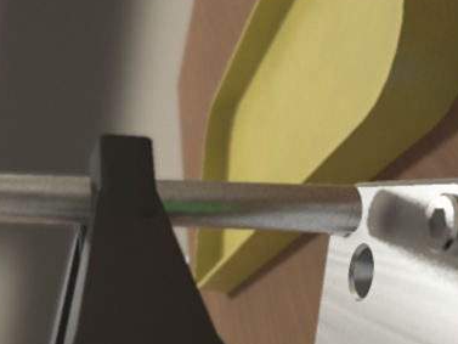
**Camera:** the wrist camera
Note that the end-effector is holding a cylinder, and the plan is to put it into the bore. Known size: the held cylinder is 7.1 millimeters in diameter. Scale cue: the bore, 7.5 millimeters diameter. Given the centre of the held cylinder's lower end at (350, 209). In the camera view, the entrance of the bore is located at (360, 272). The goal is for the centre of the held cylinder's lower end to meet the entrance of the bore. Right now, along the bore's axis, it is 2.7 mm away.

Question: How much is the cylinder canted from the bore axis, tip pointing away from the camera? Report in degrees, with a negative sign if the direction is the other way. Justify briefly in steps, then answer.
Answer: If it were straight, the cylinder would be seen about 69° from end-on
It's seen about 65° from end-on
Its back end leans 69 - 65 = 4° nearer to the camera, so its tip points further from the camera
Final answer: +4

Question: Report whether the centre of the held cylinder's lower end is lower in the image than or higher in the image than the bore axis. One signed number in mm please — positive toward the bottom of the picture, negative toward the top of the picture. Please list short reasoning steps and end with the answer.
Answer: Tip at (350, 209), bore at (360, 272)
Gap along the axis ≈ 2.7 mm
Pushed straight in, it lands at (369, 211)
Its miss has a component of 61.2 px toward the top of the picture
Scale that way ≈ 6.81 px/mm
Offset = 61.2 / 6.81 = 9.0 mm
Final answer: -9.0

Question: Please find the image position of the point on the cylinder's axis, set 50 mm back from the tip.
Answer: (11, 198)

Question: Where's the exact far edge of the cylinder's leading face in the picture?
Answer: (339, 208)

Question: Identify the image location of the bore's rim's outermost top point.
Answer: (364, 247)

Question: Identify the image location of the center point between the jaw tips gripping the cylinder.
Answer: (108, 171)

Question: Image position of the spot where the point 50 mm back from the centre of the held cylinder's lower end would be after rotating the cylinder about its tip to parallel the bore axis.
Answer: (17, 164)

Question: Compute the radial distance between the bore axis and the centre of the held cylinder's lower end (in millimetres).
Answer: 9.0 mm
